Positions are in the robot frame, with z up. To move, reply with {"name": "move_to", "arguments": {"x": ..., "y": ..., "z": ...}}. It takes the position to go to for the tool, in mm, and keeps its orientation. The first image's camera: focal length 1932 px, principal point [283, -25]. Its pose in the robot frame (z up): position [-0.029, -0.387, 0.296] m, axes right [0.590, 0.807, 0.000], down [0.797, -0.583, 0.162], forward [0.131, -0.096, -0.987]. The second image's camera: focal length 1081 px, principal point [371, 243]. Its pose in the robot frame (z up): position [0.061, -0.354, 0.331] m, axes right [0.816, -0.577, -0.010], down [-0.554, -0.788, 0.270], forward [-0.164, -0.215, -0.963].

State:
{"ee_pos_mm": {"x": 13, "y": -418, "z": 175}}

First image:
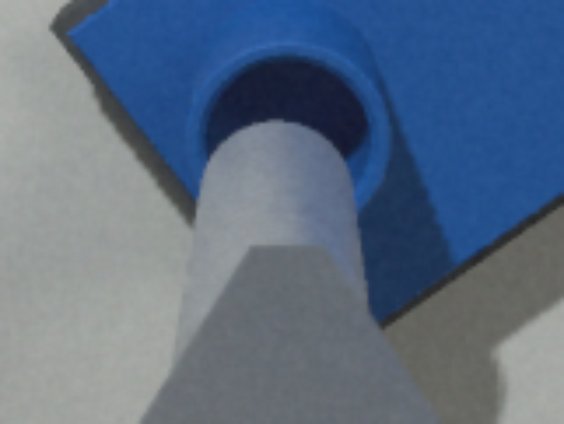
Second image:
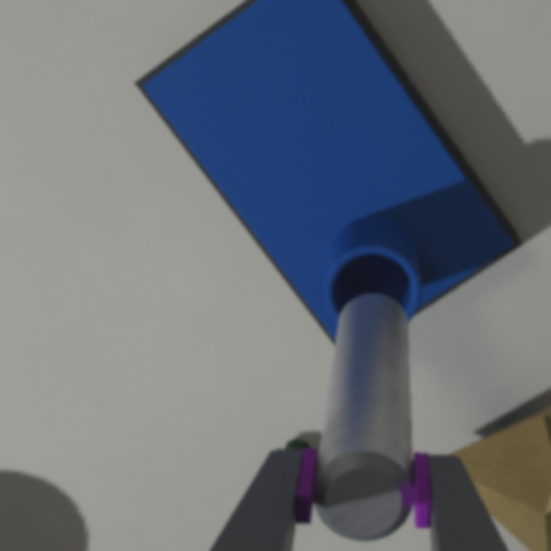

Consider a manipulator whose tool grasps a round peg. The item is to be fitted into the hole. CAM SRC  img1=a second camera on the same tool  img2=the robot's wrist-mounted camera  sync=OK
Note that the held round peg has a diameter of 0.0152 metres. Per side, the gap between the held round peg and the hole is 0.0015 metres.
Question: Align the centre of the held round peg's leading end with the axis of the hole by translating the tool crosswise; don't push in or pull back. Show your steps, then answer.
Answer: Now at {"x": 13, "y": -418, "z": 175}
Move by {"x": 0, "y": 1, "z": 0}
x: 13 + 0 = 13
y: -418 + 1 = -417
z: 175 + 0 = 175
Answer: {"name": "move_to", "arguments": {"x": 13, "y": -417, "z": 175}}
